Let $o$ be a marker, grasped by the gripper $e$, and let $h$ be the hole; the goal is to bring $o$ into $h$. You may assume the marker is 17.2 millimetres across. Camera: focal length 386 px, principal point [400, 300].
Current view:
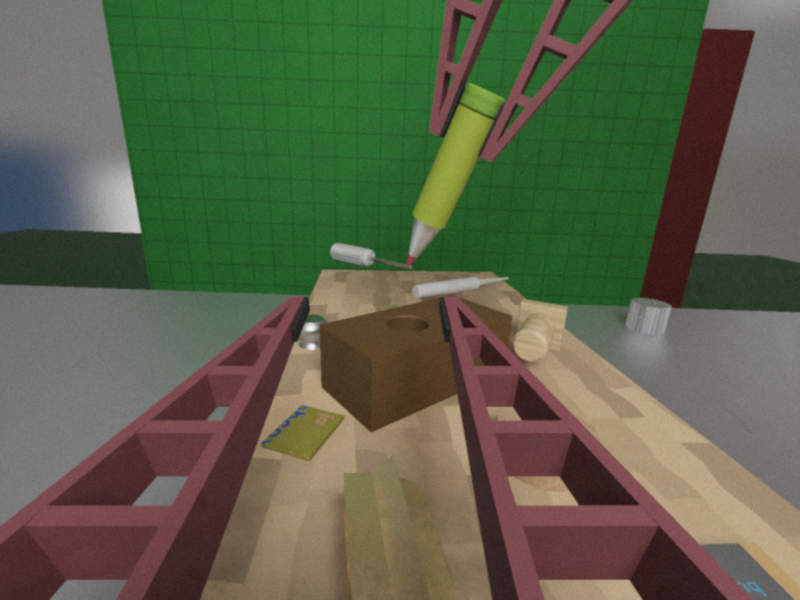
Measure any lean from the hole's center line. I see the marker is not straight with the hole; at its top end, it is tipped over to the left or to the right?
It is tipped to the right.
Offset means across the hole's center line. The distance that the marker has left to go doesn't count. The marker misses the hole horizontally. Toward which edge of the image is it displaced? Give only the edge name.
left
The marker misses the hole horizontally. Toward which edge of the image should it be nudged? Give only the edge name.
right
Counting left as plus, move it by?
-0.9 mm
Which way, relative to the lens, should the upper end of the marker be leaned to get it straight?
Away from the lens
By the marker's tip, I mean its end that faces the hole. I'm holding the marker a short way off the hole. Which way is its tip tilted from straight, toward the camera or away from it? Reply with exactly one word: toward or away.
away
